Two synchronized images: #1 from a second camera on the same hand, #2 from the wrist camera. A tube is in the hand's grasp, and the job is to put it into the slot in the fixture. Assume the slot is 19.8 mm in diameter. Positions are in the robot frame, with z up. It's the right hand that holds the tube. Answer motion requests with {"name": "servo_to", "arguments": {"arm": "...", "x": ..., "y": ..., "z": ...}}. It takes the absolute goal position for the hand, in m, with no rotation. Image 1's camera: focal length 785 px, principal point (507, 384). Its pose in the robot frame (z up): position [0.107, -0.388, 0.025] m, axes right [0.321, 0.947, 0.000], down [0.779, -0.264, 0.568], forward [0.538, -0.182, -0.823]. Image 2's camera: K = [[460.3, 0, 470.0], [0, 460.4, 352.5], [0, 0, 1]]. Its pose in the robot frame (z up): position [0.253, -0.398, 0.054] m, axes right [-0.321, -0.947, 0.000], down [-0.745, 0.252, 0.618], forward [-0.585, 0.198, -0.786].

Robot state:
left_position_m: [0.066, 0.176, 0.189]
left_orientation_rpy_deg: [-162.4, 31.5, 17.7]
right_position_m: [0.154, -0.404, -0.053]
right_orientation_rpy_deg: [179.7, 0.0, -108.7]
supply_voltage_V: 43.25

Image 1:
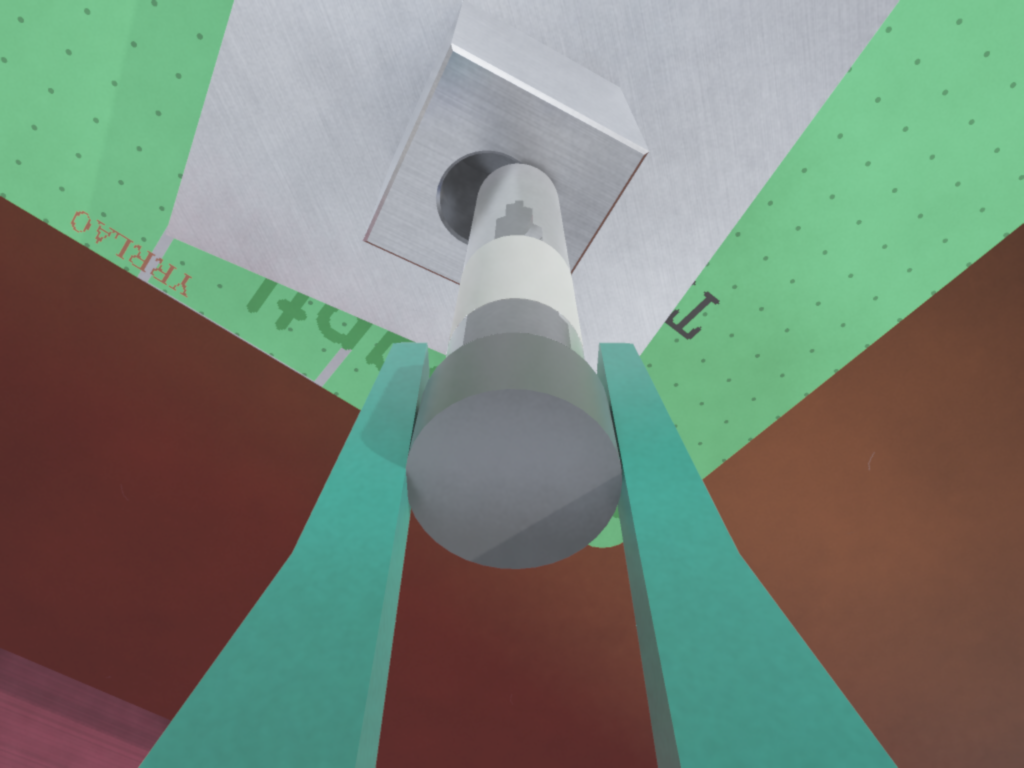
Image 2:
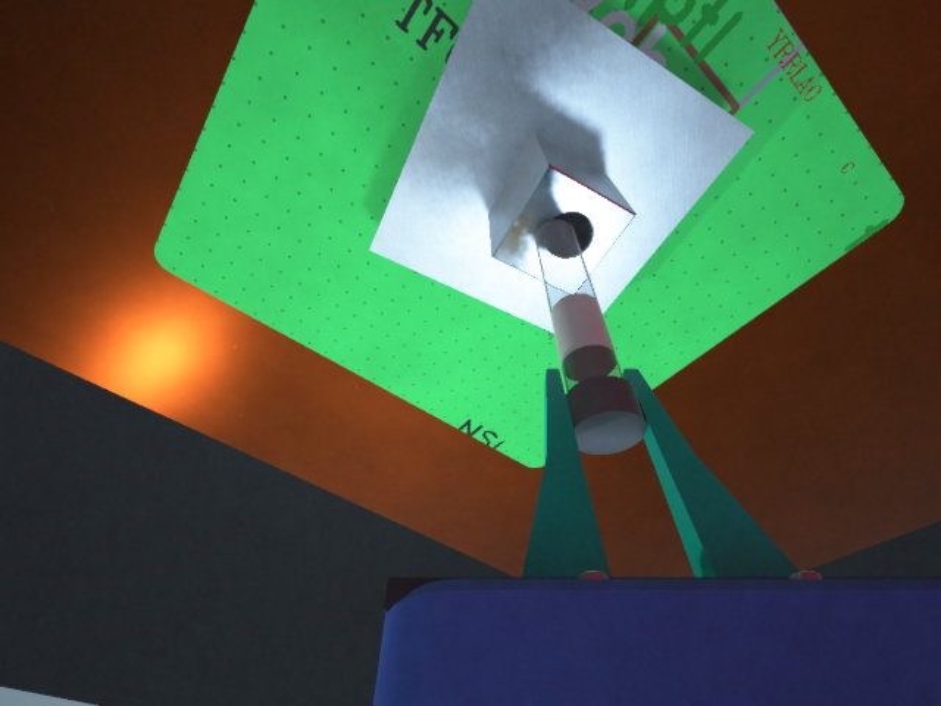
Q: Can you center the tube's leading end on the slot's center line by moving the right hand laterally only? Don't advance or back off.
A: {"name": "servo_to", "arguments": {"arm": "right", "x": 0.152, "y": -0.410, "z": -0.053}}
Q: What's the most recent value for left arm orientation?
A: [-162.4, 31.5, 17.7]
